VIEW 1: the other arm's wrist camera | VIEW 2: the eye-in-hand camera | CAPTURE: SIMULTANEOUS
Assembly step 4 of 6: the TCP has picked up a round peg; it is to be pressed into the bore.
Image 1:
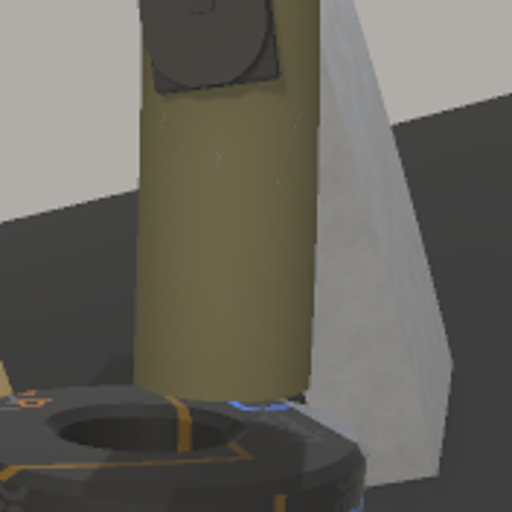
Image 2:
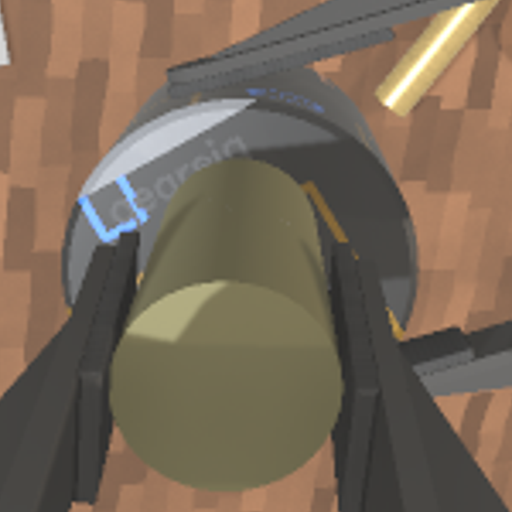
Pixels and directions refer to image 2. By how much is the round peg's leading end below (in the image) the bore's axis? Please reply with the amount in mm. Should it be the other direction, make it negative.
-9.8
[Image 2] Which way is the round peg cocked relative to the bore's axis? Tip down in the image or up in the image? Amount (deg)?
0°
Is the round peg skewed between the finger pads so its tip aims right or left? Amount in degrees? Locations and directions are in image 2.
1° right
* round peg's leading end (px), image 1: (221, 381)
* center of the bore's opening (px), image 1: (145, 425)
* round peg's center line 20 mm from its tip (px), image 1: (227, 222)
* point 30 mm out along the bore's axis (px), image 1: (152, 192)
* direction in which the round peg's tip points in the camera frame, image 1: [-0.02, 1.00, -0.03]
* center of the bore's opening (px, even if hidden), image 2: (237, 283)
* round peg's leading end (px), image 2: (239, 232)
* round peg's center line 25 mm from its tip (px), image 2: (235, 279)
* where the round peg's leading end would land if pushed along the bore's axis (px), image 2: (240, 222)
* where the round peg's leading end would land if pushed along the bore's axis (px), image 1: (219, 433)
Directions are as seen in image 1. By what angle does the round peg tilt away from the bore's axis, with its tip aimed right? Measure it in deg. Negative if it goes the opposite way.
0
